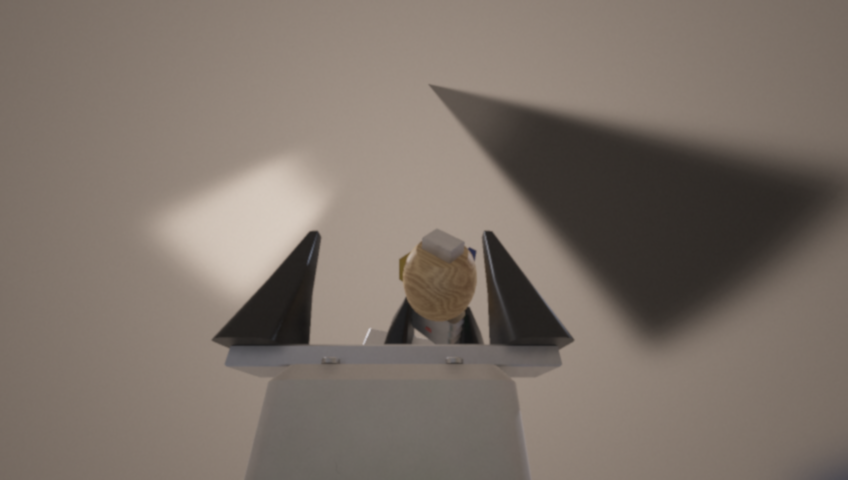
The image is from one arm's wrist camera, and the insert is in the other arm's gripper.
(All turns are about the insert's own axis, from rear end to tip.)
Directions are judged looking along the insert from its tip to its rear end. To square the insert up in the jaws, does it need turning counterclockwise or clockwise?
counterclockwise
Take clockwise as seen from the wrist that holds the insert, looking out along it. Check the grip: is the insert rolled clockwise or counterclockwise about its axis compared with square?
counterclockwise
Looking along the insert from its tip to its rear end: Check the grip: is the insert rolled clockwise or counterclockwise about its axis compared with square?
clockwise
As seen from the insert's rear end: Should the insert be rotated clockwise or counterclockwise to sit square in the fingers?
clockwise
